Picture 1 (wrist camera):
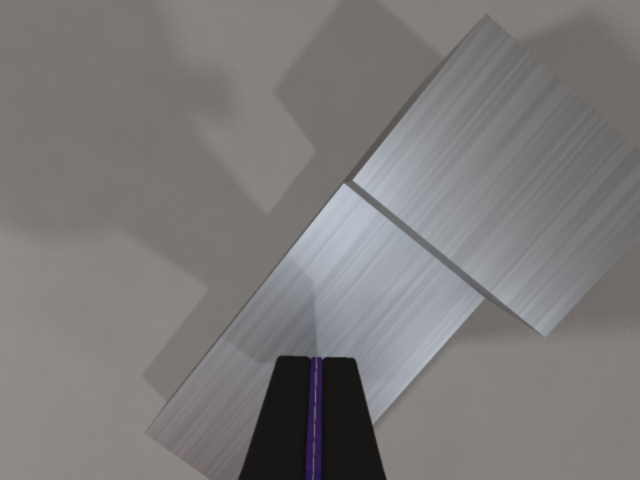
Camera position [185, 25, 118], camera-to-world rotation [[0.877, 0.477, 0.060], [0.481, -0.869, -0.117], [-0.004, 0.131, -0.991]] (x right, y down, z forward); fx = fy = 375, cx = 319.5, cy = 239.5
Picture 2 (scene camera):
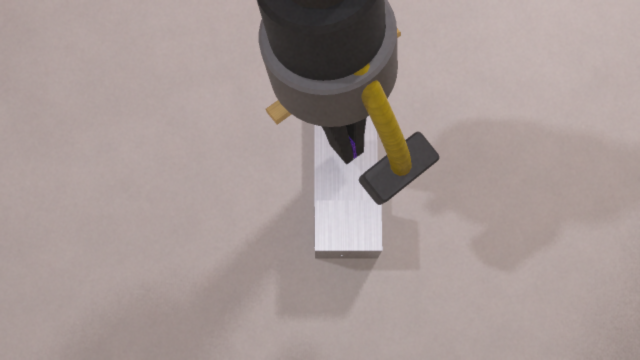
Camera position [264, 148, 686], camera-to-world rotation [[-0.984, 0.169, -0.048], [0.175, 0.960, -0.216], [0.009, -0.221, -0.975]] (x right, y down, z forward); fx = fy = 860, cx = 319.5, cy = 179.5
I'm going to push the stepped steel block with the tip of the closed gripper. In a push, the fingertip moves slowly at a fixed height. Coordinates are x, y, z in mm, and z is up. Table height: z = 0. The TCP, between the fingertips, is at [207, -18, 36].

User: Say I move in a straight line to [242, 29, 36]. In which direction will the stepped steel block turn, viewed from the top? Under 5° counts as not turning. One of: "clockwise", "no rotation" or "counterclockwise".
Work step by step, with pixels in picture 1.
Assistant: The push goes from [315, 398] to [553, 296].
In picture 1, it goes mostly right.
The center of mass is at [388, 273]. Projected to the push's height, it's at [404, 293].
The push's line passes below the center of mass.
Pushing right, below the center of mass, turns it counterclockwise.
Answer: counterclockwise
